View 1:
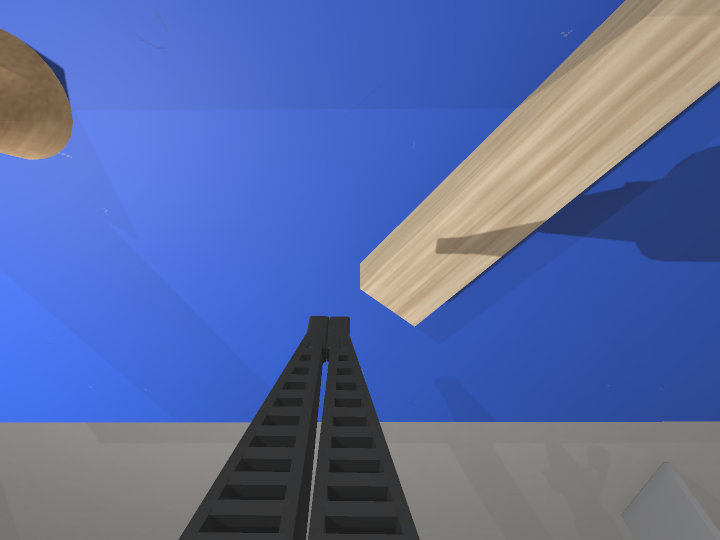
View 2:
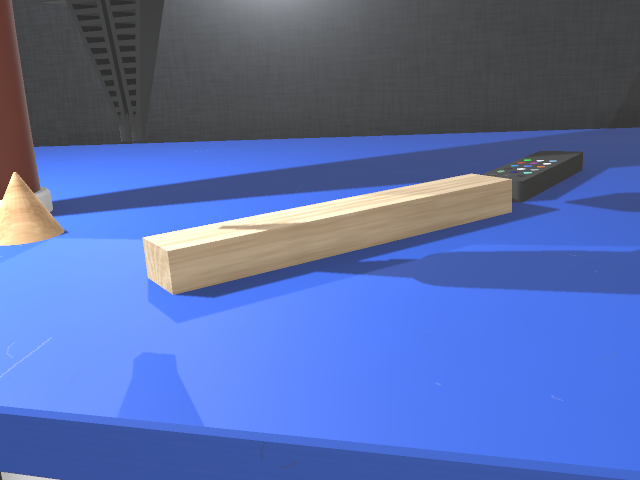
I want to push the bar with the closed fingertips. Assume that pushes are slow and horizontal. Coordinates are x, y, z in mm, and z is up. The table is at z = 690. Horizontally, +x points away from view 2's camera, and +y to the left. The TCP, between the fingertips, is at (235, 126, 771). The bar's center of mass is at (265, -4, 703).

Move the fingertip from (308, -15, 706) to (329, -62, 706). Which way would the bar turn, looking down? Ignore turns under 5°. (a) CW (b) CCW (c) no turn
c
